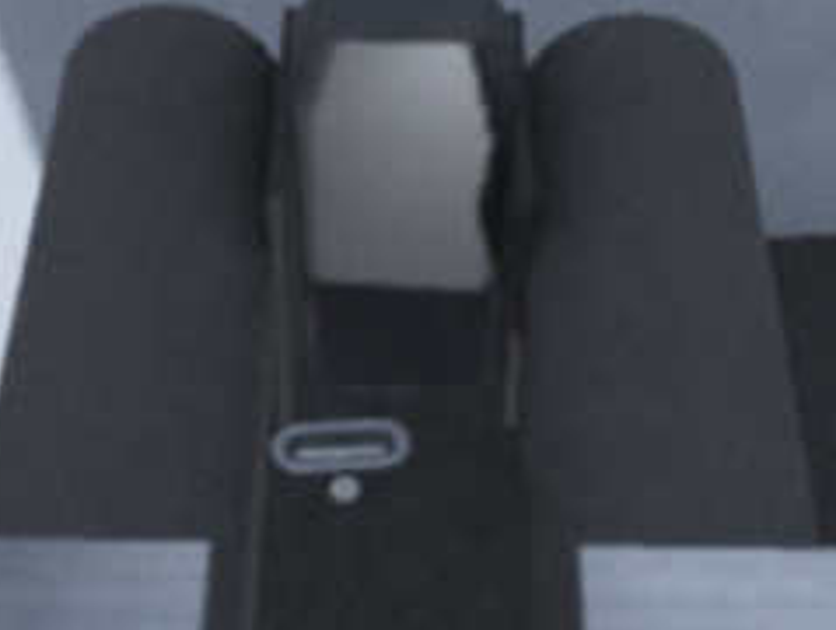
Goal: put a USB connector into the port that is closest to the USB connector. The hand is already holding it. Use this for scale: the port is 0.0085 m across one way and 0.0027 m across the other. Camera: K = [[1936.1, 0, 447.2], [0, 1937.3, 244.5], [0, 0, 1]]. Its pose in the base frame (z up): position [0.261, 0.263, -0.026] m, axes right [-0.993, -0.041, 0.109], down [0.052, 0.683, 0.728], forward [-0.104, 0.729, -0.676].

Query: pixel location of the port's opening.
[340, 445]

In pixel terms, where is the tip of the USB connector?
[397, 379]

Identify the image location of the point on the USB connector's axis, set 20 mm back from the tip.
[399, 254]

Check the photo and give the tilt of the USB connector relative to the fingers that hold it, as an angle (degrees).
71.2

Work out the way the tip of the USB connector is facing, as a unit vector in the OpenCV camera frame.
[-0.03, 0.45, 0.89]

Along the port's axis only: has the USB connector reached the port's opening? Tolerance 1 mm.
No

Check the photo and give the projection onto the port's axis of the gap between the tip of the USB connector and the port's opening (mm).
9

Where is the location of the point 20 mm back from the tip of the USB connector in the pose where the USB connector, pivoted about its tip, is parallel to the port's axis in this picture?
[404, 180]

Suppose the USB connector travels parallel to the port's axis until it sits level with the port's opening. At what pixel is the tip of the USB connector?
[395, 452]

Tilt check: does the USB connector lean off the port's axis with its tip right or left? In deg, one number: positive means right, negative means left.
0.8

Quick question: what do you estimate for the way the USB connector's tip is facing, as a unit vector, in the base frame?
[-0.04, 0.96, -0.28]

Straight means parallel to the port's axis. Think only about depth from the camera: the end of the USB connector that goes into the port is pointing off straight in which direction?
Away from the camera

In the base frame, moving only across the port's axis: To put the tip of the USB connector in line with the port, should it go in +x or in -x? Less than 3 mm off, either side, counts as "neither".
+x

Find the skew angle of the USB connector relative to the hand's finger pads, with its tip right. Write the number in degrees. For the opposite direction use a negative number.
0.0

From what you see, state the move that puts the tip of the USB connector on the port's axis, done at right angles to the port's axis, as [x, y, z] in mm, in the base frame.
[4.0, 0.0, -1.0]

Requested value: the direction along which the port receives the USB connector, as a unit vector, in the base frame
[0.00, 1.00, 0.00]

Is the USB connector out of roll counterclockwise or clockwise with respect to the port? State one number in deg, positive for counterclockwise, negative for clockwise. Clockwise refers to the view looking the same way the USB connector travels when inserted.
-5.9

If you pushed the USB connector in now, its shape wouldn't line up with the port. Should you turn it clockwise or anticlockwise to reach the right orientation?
Turn it anticlockwise.
